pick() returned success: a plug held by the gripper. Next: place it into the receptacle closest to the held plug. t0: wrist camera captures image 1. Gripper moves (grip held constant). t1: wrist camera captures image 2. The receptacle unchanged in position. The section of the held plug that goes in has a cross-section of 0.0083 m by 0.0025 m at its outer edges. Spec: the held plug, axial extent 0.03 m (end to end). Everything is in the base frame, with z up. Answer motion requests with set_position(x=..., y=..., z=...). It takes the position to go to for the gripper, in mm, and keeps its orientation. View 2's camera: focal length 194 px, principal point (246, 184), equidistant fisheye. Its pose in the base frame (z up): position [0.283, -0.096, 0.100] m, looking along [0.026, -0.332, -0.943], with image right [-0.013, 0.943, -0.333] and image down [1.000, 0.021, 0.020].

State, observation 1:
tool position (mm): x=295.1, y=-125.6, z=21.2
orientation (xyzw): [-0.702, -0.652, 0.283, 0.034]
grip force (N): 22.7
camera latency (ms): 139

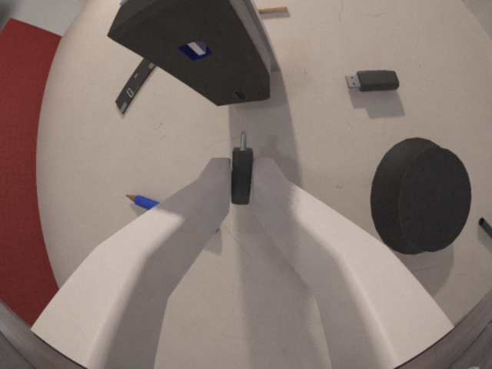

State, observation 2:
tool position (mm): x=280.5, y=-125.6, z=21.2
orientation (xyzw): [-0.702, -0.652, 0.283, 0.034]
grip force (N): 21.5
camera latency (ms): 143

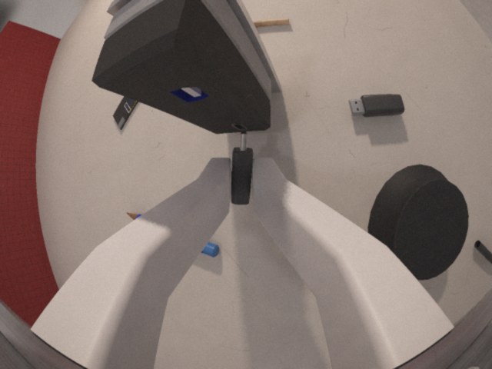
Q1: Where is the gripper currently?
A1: x=280.5, y=-125.6, z=21.2

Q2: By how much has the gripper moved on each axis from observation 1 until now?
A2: x=-14.6, y=0.0, z=0.0

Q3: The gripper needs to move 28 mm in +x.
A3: set_position(x=308.5, y=-125.6, z=21.2)
